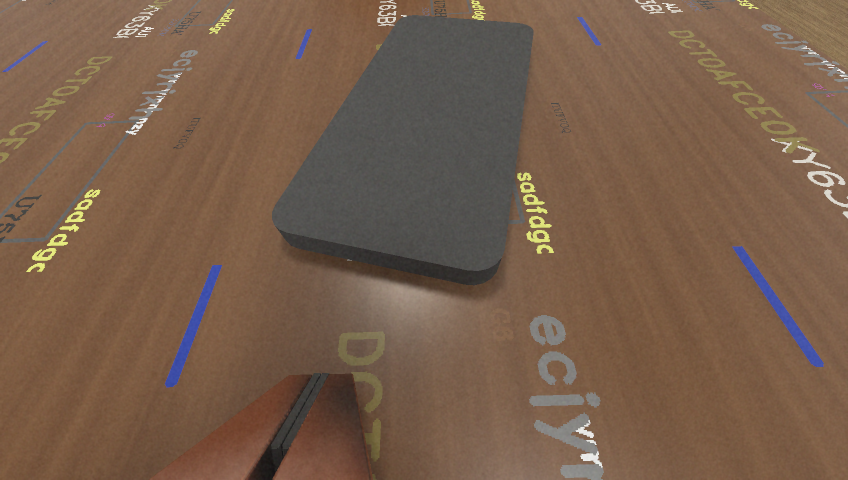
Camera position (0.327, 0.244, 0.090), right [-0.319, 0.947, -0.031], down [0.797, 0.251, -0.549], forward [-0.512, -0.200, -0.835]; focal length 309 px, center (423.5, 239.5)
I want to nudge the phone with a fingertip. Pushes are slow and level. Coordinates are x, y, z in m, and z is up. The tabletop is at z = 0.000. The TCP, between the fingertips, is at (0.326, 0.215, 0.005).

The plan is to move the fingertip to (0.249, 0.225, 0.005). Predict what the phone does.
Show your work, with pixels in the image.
The push goes from (324, 397) to (448, 185).
In the image, it goes mostly up.
The center of mass is at (434, 108).
The push's line passes right of the center of mass.
Pushing up, right of the center of mass, turns it counterclockwise.
Answer: It slides, and turns counterclockwise by about 10° (seen from above).

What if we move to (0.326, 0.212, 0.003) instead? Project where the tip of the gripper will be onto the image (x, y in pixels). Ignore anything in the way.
(314, 393)
